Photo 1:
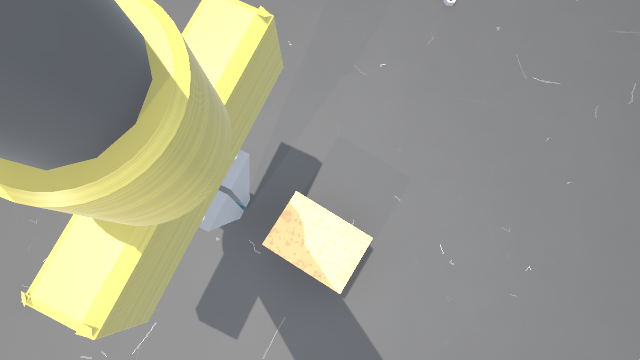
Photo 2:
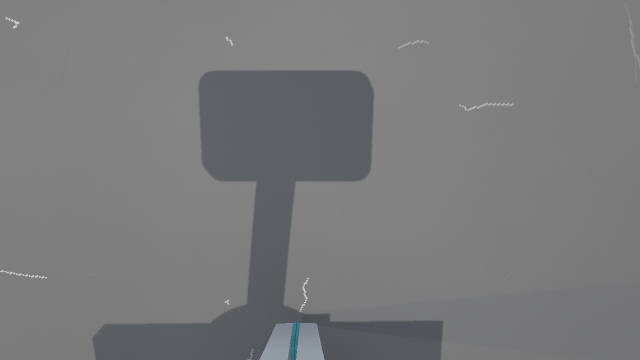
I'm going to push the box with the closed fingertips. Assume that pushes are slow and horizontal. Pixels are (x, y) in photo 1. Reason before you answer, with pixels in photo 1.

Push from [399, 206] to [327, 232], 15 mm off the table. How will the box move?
Center of mass: [317, 242]
Looking along the push, its line passes 5 mm right of the center of mass.
The fingertip meets that side 38° from head-on, so it slides along it, and the force ends up near the center of mass.
Answer: It slides along with almost no turn.
